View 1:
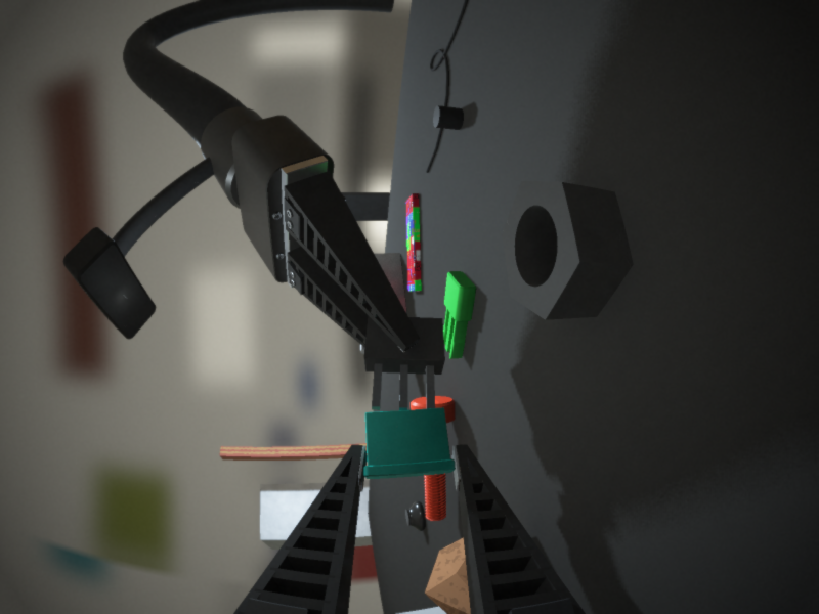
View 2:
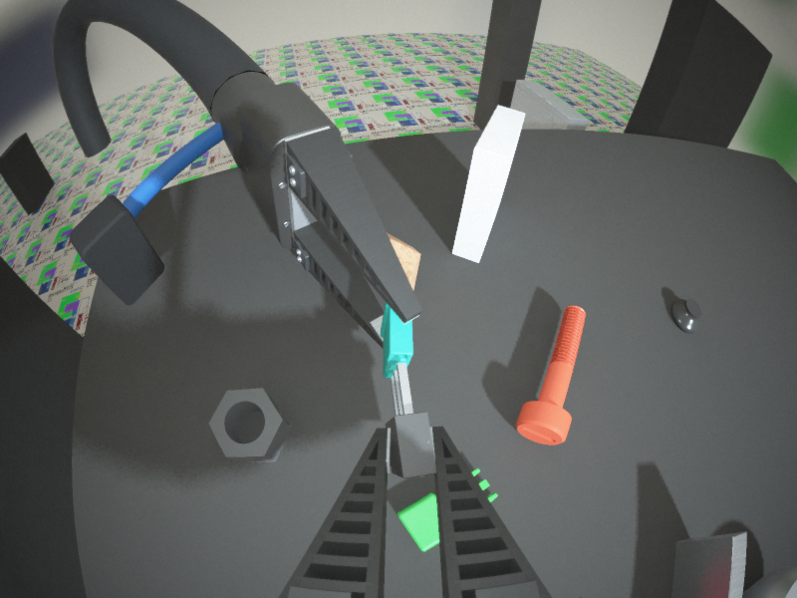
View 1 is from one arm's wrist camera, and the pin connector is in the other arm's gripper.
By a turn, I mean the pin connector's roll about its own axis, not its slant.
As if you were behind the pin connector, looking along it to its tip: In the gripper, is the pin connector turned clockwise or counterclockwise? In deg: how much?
clockwise, 10.0°

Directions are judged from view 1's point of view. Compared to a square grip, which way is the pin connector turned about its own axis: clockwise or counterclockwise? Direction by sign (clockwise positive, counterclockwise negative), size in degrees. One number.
-10.0

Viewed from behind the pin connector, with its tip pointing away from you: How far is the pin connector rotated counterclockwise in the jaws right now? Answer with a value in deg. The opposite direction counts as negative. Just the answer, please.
-10.0
